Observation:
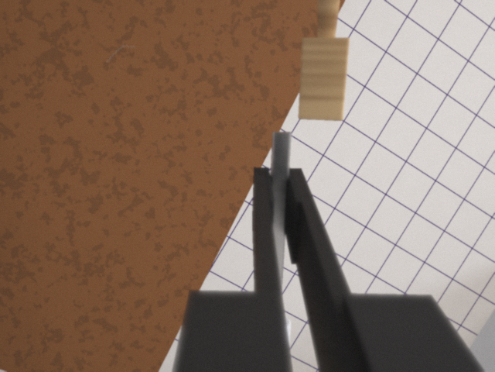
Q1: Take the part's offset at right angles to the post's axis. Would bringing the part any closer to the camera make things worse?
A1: No
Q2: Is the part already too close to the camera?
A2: No
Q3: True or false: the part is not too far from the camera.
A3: False
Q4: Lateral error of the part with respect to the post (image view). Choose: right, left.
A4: Right
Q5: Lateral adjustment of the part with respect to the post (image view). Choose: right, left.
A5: Left
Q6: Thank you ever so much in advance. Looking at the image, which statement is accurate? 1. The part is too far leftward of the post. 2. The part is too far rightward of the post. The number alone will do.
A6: 2
